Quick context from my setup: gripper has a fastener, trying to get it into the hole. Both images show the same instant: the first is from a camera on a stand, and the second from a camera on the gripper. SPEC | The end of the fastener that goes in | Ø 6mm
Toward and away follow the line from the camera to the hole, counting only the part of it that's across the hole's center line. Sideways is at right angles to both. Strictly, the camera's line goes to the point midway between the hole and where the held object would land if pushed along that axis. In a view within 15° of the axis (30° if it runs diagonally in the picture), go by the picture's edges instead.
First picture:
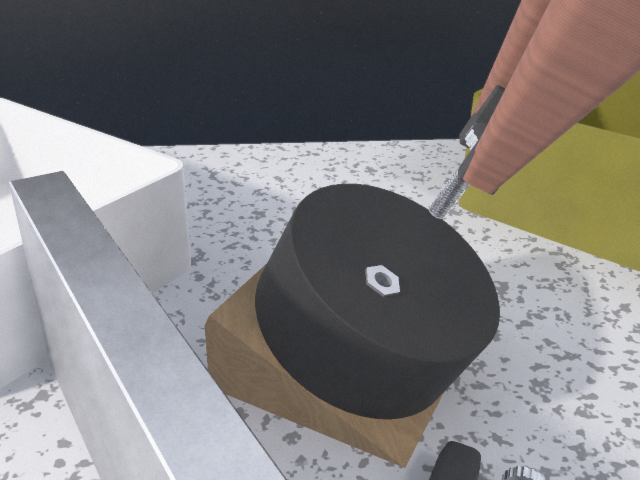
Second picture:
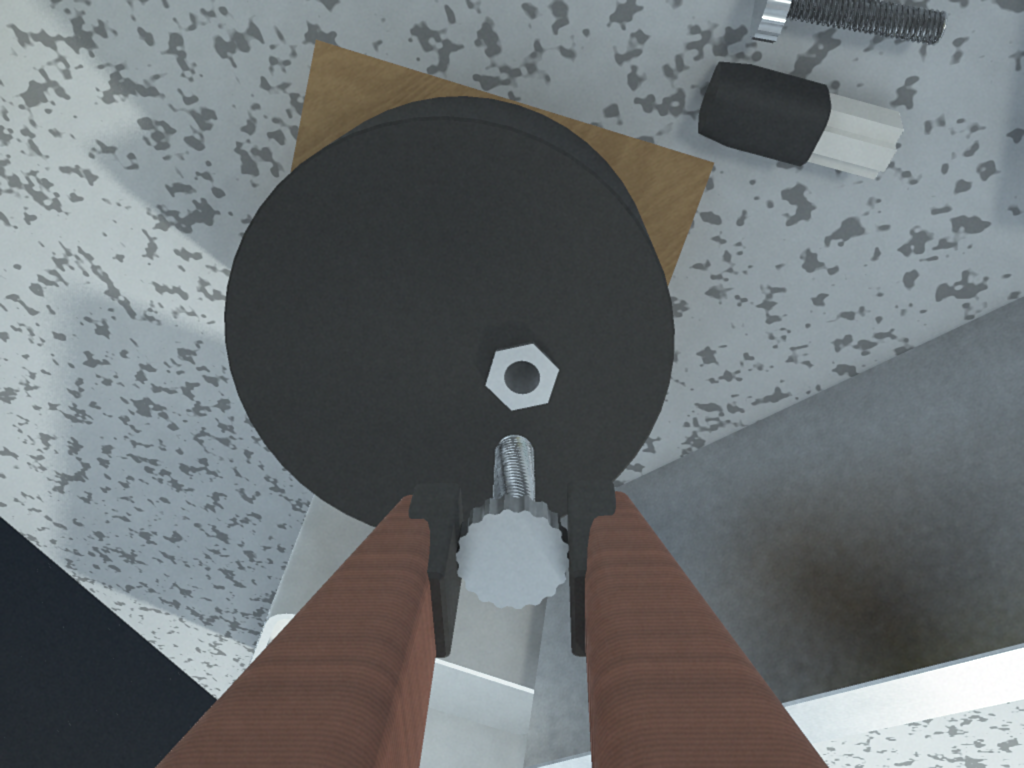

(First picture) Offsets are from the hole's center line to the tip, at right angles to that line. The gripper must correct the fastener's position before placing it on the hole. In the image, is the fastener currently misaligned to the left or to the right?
To the right
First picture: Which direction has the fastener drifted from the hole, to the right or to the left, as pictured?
It has drifted to the right.
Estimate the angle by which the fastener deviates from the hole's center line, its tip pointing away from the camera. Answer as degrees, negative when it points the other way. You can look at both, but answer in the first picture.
1
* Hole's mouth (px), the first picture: (383, 279)
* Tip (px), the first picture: (436, 212)
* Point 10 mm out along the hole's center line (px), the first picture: (396, 261)
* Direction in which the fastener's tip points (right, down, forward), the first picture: [-0.41, 0.65, 0.64]
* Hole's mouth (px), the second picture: (522, 377)
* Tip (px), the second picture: (514, 451)
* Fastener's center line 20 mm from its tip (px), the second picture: (513, 513)
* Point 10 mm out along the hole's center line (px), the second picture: (520, 398)
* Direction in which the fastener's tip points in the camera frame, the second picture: [0.01, -0.37, 0.93]
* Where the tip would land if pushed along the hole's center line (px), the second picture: (521, 369)
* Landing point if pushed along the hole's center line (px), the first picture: (387, 281)
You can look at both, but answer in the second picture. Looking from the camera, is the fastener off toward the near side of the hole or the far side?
Near side
